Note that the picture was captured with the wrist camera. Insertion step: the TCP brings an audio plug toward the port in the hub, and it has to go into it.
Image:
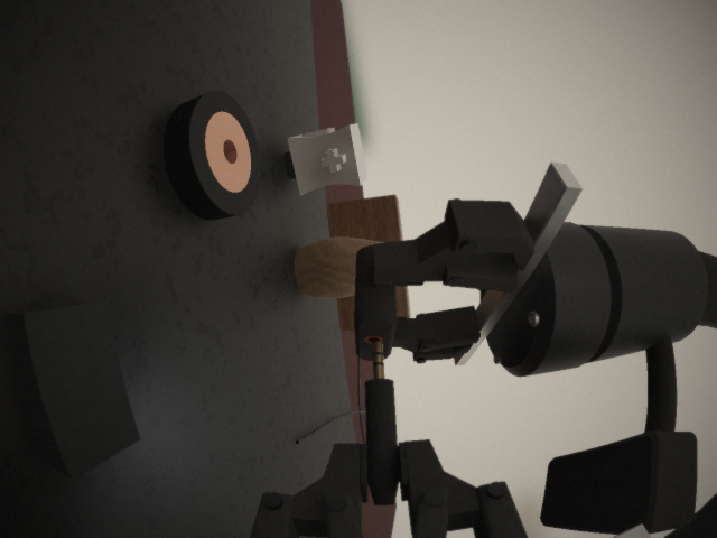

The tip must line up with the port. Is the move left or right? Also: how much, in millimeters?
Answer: Left, 1.2 mm
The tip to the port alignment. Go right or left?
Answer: Left
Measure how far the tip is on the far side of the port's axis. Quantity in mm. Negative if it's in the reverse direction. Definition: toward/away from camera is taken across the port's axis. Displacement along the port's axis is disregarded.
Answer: +1.2
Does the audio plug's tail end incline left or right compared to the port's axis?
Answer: Right
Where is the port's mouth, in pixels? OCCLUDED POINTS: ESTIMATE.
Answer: x=373, y=339
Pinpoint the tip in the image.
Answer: x=377, y=341
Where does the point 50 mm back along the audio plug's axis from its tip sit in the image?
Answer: x=384, y=498
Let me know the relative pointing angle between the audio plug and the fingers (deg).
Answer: 38°
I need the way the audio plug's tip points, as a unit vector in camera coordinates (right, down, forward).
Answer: [-0.03, -0.82, 0.57]
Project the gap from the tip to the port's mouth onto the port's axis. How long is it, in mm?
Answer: 0.2 mm
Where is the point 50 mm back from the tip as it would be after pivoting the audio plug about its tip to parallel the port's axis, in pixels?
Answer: x=377, y=498
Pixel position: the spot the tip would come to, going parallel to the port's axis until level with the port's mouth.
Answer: x=377, y=341
